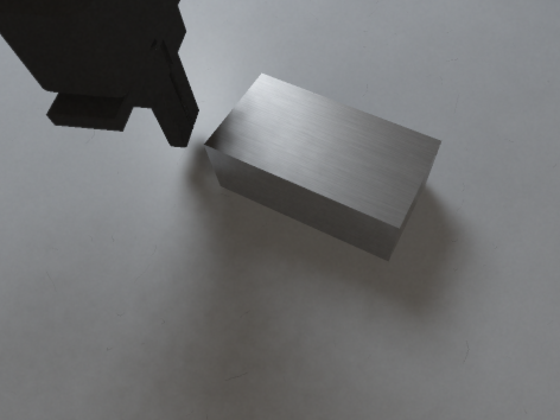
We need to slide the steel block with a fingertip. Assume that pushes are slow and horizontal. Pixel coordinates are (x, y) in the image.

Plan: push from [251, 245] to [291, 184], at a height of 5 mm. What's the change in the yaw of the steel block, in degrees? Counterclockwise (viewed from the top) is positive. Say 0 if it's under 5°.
-29
